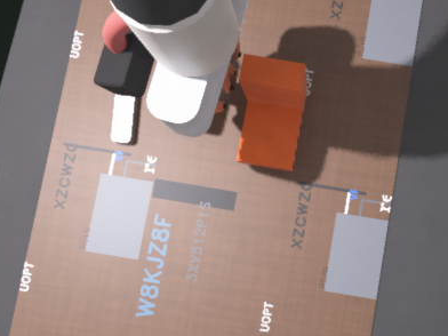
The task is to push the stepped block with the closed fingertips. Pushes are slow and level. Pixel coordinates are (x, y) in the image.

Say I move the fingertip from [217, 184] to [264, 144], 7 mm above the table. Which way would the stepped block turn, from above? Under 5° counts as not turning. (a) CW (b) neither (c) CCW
c
